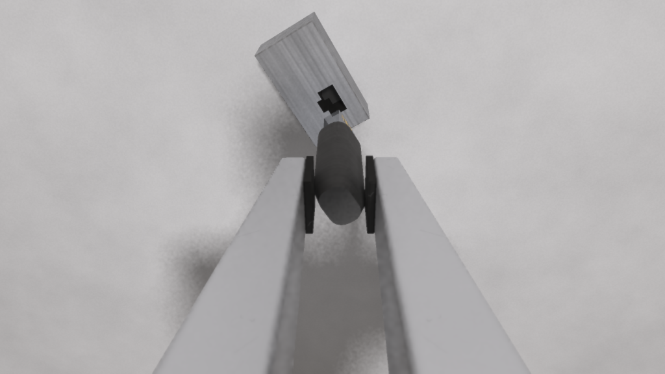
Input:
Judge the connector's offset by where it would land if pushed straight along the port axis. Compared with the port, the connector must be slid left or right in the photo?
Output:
Left
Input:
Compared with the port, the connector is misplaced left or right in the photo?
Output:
Right
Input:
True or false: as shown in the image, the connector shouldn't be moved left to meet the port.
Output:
False
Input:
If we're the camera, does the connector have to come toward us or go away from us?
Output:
toward us
